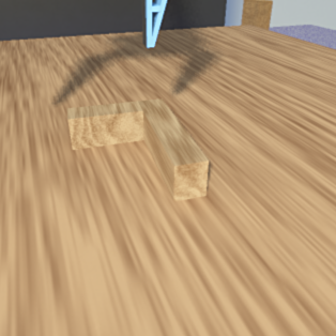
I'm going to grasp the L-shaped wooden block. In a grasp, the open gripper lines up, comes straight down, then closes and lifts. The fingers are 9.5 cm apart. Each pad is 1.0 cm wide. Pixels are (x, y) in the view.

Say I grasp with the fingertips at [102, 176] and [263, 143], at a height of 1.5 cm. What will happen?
It's held firmly, and lifts cleanly.
